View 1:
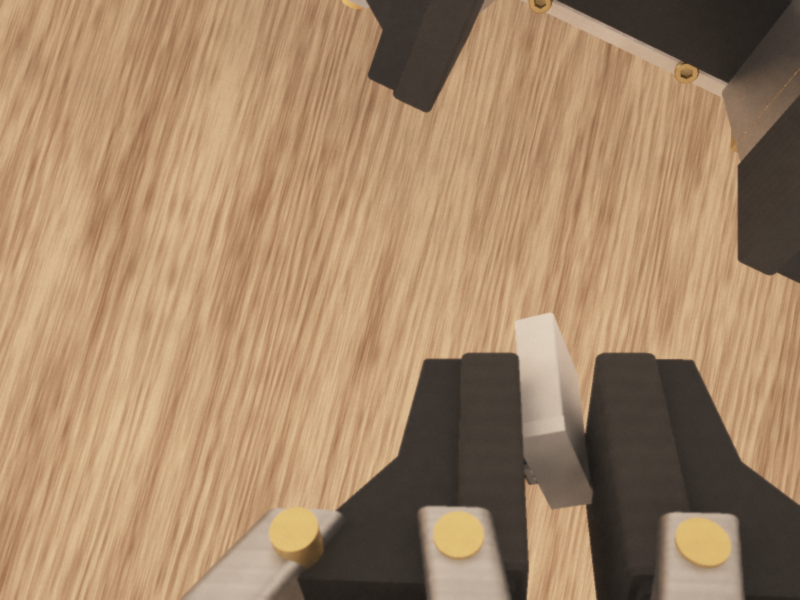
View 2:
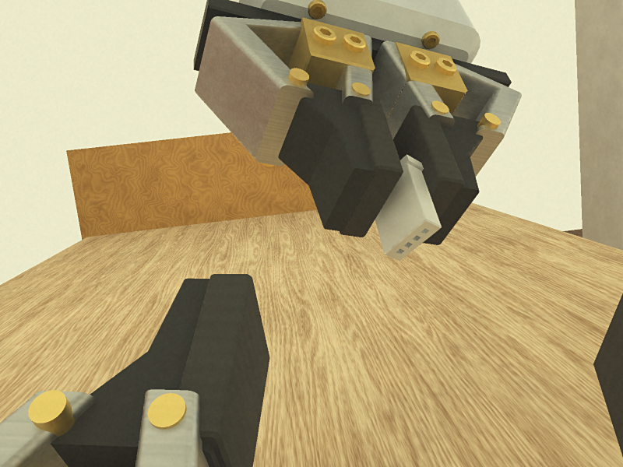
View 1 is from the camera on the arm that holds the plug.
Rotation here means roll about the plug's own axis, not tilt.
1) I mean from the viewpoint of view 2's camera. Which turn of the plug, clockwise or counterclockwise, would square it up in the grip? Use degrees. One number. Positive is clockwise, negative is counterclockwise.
-19
